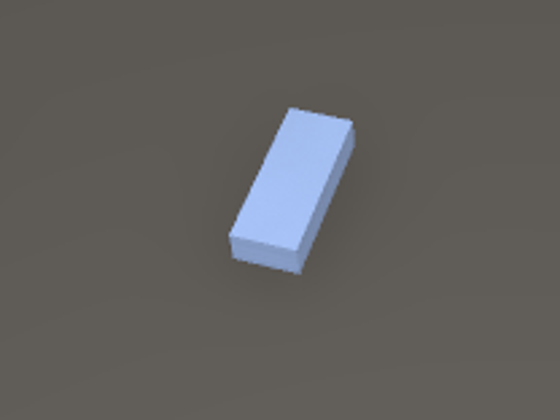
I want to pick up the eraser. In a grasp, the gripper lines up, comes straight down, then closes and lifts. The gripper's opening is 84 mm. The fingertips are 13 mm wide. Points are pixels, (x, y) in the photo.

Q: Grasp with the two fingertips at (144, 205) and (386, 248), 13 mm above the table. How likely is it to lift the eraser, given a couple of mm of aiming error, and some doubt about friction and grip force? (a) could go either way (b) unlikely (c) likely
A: a
